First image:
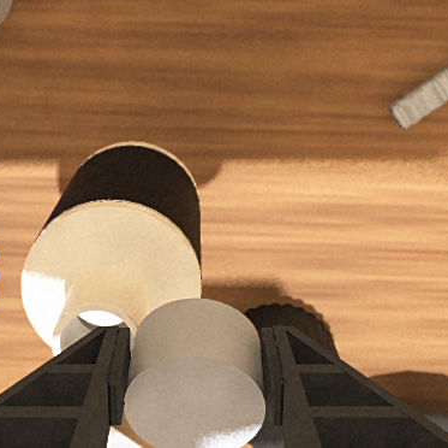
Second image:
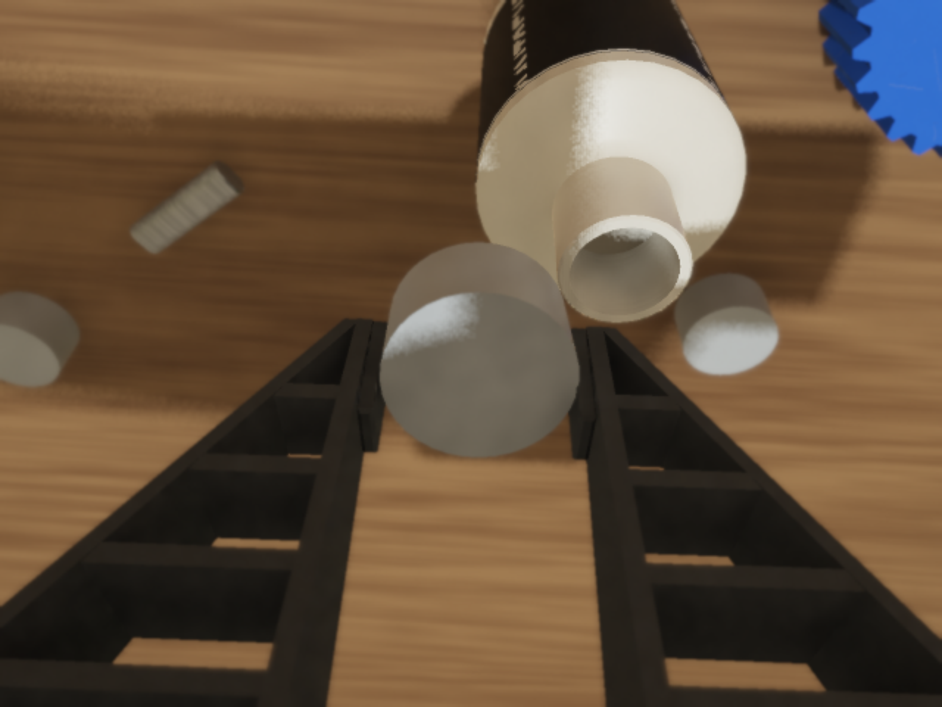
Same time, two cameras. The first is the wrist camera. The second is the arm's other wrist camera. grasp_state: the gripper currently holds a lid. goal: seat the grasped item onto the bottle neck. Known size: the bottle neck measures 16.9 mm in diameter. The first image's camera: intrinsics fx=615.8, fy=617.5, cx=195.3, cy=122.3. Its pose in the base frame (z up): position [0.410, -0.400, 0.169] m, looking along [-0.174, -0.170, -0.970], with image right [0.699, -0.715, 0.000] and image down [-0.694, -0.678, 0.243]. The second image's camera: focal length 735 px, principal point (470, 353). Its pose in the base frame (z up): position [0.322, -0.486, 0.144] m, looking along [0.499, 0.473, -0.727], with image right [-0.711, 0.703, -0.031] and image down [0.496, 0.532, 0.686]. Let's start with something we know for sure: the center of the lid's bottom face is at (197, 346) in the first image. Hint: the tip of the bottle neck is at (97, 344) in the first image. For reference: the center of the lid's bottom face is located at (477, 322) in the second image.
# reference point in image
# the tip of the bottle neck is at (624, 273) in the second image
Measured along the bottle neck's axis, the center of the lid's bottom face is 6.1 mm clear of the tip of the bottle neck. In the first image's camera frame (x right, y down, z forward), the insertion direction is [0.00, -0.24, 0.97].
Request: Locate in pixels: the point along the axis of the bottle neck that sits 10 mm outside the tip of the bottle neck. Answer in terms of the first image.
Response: (87, 380)
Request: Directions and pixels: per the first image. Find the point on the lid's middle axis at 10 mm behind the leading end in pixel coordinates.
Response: (195, 394)
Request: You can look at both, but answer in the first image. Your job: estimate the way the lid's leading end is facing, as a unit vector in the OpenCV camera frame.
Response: [0.03, -0.42, 0.91]
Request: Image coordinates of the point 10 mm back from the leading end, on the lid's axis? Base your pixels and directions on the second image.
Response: (479, 367)
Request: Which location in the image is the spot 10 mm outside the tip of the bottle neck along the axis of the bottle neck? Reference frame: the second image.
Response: (634, 325)
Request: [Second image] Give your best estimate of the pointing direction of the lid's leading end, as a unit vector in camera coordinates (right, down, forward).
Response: [-0.01, -0.54, 0.84]
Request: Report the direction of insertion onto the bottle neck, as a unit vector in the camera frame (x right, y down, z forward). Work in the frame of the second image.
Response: [0.03, -0.69, 0.73]
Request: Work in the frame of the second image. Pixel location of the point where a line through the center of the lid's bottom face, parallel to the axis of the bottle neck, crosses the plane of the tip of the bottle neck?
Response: (478, 291)
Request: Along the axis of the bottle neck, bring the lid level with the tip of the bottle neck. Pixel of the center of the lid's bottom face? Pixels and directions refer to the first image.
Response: (197, 326)
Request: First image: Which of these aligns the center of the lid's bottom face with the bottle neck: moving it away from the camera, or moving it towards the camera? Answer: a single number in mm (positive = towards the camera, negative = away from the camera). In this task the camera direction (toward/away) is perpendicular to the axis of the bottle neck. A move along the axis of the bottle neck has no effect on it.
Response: -6
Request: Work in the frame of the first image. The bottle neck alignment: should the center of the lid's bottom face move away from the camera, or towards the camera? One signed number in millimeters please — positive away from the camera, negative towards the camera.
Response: 6
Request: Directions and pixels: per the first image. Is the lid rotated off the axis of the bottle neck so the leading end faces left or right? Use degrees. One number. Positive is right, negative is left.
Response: 0
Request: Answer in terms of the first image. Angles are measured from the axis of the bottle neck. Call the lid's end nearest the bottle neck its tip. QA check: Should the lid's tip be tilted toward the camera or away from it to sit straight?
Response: The tip should be tilted 11° away from the camera.
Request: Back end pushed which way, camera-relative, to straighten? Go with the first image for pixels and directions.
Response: Toward the camera.
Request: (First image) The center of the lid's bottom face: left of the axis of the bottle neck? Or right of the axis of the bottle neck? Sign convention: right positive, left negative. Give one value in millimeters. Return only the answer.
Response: 18
